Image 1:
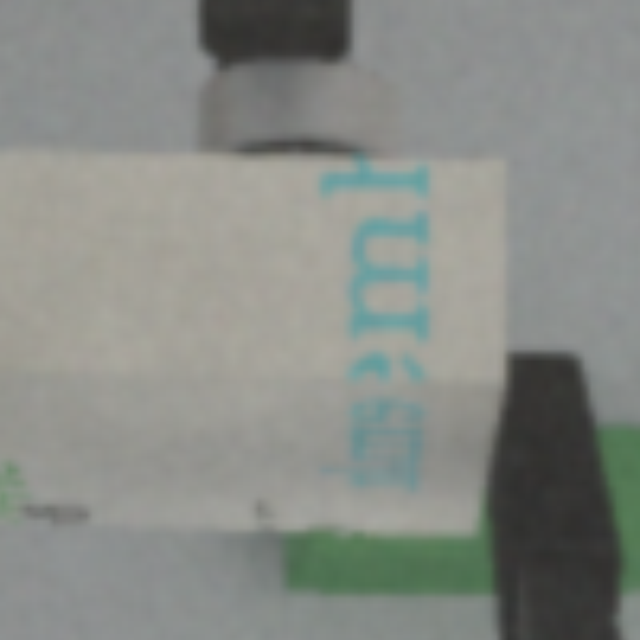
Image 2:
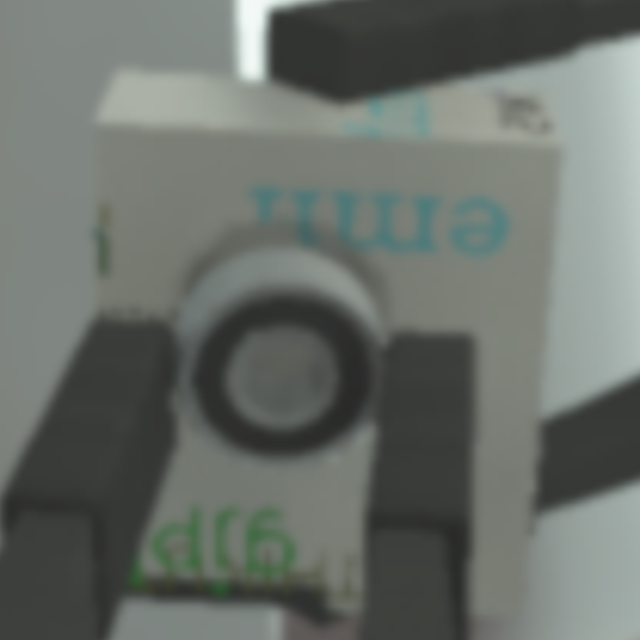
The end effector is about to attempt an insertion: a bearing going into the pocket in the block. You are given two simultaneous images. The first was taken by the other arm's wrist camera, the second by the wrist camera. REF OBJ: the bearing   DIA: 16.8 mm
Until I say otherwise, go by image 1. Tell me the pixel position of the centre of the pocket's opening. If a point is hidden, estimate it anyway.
(269, 281)
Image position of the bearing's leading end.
(298, 171)
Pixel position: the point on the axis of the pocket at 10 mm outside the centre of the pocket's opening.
(274, 167)
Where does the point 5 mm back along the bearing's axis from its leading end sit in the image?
(300, 113)
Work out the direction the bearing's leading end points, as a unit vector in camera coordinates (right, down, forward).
[0.00, 0.94, -0.35]
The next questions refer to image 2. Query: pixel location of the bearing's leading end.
(277, 343)
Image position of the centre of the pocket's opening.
(281, 319)
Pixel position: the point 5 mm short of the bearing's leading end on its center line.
(281, 370)
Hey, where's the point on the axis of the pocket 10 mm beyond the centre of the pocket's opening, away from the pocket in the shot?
(276, 367)
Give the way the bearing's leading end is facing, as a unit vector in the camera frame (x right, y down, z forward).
[-0.14, -0.31, 0.94]
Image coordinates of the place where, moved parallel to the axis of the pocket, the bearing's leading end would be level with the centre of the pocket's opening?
(282, 298)
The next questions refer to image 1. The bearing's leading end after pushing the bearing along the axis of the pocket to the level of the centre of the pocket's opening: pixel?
(294, 282)
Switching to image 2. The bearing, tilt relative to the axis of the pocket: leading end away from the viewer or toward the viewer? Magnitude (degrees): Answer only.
toward, 1°
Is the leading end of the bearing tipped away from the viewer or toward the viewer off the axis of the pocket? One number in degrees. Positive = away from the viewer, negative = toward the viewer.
-1
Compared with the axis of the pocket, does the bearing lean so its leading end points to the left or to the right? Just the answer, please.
left
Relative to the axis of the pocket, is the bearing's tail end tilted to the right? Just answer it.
yes
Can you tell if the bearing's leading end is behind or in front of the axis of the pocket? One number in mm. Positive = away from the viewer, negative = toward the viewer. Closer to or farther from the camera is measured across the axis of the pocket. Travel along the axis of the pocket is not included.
-2.0
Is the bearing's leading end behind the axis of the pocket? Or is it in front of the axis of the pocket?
in front
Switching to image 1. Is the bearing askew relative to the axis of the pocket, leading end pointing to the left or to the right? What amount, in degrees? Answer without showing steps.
right, 1°
